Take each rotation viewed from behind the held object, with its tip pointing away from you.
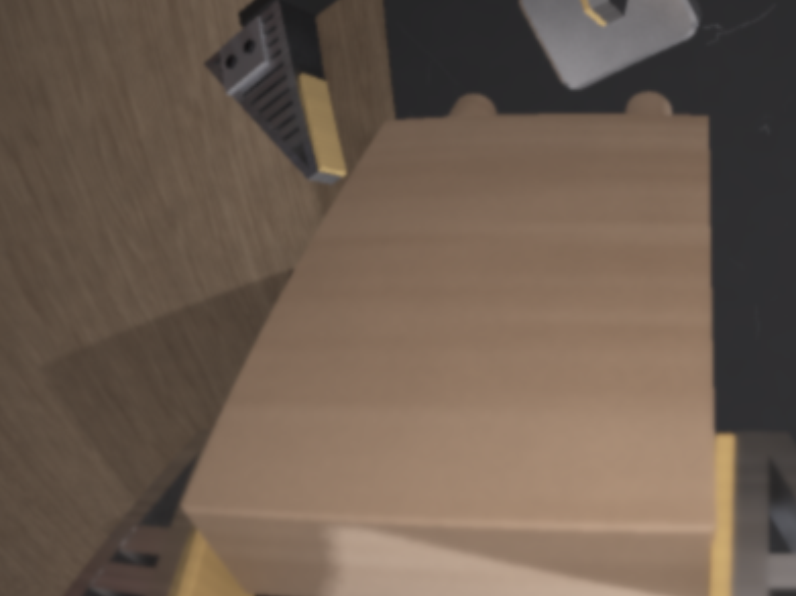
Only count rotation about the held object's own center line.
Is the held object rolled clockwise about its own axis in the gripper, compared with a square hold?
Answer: yes
